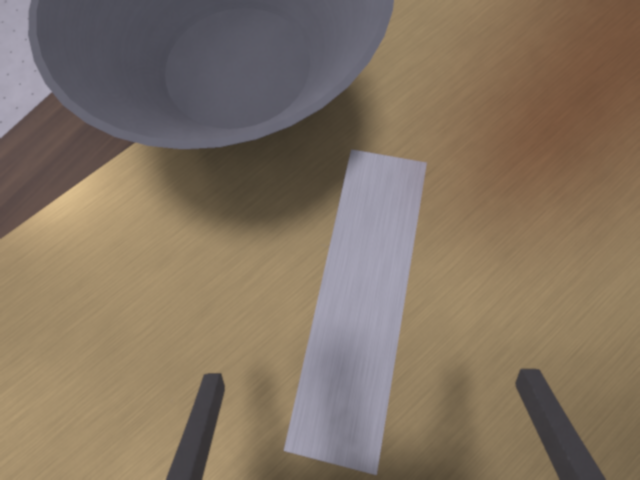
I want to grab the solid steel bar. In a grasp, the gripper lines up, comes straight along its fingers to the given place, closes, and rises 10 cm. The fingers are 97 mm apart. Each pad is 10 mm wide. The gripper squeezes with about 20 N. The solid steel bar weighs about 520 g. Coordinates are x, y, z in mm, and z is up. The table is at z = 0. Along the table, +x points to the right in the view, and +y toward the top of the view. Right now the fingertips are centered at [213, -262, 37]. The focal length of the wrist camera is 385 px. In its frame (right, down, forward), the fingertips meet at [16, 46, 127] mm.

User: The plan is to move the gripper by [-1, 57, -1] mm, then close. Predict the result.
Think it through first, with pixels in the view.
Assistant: Open fingertips: [233, 221] and [490, 213]
Their height above the table: 36 mm
Way in: clear.
Between the pads: nothing. They close 22 mm to the side of it.
Answer: The fingers miss it, and close on air.

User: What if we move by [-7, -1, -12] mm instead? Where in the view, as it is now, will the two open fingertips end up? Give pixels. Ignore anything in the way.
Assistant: [214, 382] and [482, 378]

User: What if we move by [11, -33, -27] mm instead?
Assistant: [265, 468] and [527, 467]
